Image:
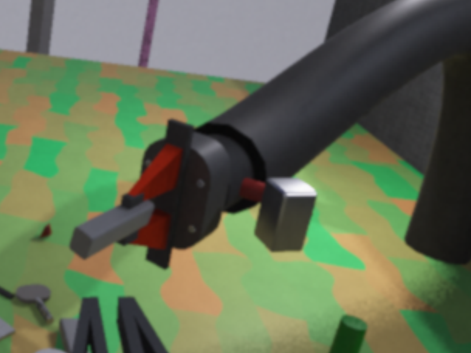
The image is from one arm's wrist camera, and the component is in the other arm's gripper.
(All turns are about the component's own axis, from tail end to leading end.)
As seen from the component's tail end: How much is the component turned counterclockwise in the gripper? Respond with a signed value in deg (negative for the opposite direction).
11

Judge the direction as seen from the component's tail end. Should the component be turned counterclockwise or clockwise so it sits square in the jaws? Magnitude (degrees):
Clockwise, 11°
